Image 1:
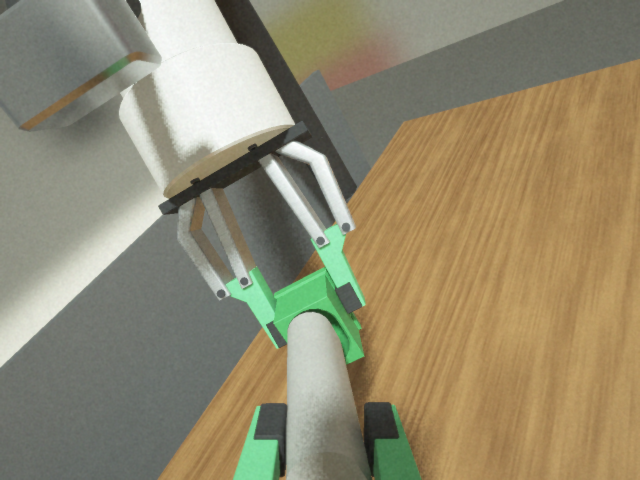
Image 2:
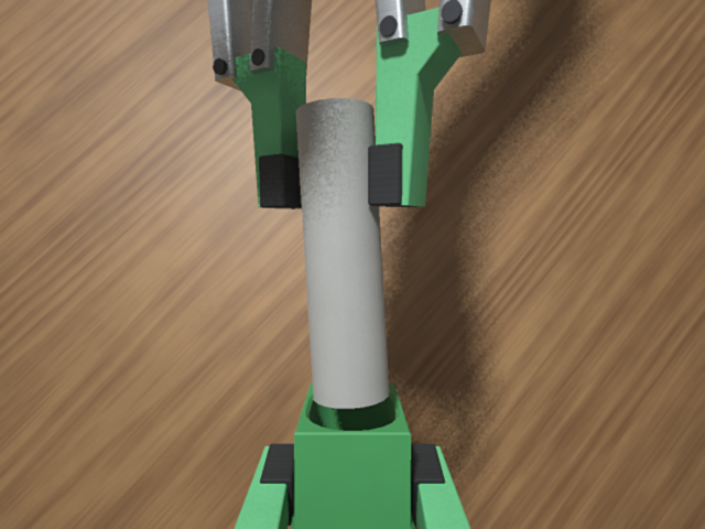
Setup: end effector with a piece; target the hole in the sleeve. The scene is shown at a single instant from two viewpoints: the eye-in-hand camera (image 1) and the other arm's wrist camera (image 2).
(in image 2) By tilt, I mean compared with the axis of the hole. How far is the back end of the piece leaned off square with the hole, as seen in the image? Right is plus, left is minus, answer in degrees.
-3°
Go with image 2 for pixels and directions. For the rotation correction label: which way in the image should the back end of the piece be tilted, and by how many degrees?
Right, 3°
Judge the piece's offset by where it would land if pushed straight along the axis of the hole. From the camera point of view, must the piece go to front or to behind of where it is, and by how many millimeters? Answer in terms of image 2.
To behind, 5.8 mm
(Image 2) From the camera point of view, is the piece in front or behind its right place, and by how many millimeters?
In front, 5.8 mm
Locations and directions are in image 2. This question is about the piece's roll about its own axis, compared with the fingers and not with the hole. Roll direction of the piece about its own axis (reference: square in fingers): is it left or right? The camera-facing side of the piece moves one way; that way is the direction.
right
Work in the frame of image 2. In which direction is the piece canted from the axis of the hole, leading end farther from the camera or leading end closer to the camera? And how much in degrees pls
0 degrees
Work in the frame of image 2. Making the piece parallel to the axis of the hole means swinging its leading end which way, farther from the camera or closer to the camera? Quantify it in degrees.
0 degrees
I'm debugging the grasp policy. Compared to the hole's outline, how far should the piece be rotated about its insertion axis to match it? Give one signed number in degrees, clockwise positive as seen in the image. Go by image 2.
-2°
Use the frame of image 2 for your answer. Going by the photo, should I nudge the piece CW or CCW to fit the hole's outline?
Nudge it 2° CCW.
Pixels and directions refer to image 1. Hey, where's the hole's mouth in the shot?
(319, 340)
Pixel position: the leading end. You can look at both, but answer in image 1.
(314, 340)
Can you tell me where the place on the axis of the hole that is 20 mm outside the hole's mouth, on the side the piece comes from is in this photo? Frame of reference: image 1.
(321, 365)
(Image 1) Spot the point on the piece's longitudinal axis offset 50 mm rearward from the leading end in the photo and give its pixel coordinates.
(323, 417)
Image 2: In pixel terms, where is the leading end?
(351, 388)
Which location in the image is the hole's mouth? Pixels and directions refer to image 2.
(352, 404)
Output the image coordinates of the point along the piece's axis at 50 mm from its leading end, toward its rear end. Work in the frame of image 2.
(342, 218)
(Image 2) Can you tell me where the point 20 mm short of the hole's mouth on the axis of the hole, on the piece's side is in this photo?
(352, 340)
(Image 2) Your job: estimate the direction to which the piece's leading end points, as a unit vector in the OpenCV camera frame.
[0.06, 1.00, 0.04]
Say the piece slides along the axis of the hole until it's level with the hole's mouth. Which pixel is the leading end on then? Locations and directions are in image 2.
(351, 412)
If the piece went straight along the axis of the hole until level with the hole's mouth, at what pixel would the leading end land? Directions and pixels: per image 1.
(314, 331)
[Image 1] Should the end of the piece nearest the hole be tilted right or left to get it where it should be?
right
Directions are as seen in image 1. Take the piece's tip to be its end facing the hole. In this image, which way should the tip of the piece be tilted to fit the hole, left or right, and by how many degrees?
Right, 3 degrees
